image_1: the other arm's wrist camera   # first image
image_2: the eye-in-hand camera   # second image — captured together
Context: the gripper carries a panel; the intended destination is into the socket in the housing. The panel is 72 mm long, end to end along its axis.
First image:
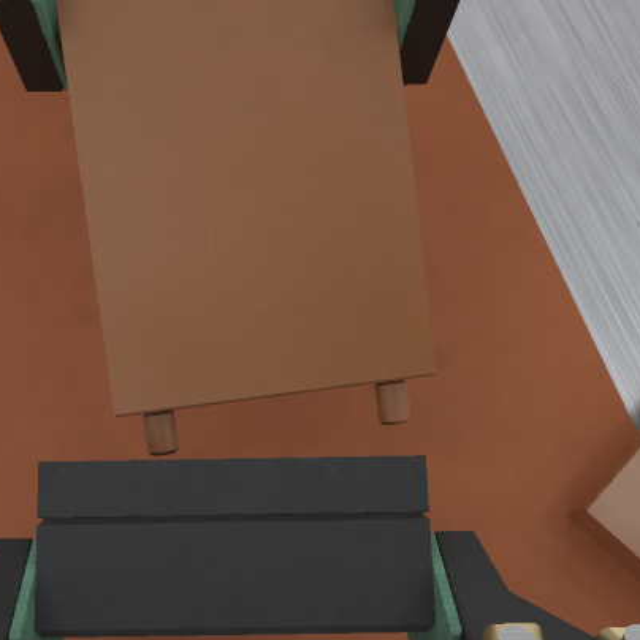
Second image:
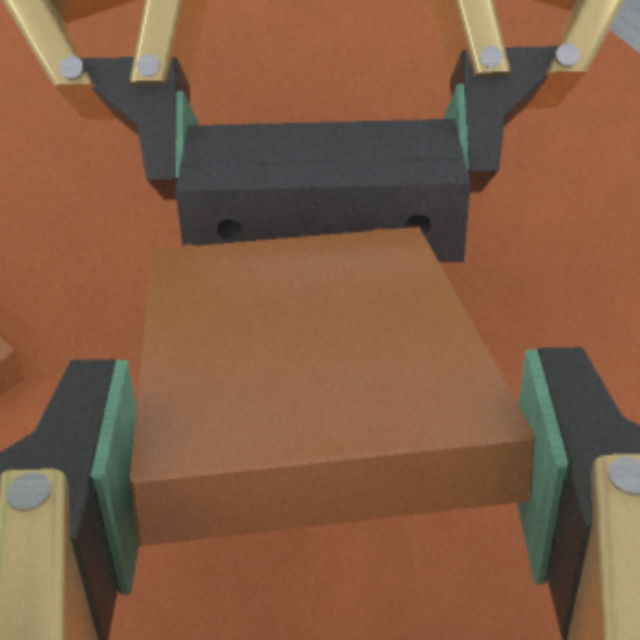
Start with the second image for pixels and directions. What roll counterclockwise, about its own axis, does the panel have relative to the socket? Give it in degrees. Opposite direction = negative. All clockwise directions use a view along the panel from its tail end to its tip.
0
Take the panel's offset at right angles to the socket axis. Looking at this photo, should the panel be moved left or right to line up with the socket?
It should be moved right.
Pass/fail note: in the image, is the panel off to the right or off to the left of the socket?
Off to the left
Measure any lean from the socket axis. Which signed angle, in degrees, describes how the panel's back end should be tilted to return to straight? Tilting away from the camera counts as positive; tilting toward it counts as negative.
+15°
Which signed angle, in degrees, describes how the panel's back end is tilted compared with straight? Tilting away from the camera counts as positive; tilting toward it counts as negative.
-15°
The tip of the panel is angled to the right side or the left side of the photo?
It is angled to the left side.
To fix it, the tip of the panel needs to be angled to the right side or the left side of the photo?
It needs to be angled to the right side.
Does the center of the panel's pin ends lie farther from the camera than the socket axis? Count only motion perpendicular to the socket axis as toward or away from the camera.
Yes
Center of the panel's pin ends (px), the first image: [279, 438]
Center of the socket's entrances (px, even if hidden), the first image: [232, 465]
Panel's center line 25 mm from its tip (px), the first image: [258, 275]
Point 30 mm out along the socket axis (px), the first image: [228, 275]
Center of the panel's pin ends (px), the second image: [285, 246]
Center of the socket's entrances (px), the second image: [323, 227]
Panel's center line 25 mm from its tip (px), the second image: [298, 308]
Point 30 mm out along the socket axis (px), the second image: [326, 339]
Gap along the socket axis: 0.42 cm
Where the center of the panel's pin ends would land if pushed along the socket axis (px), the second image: [285, 232]
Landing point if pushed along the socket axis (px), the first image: [280, 465]
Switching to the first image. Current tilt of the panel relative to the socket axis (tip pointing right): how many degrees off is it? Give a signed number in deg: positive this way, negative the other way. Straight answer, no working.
6
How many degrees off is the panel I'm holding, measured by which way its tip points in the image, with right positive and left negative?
6°
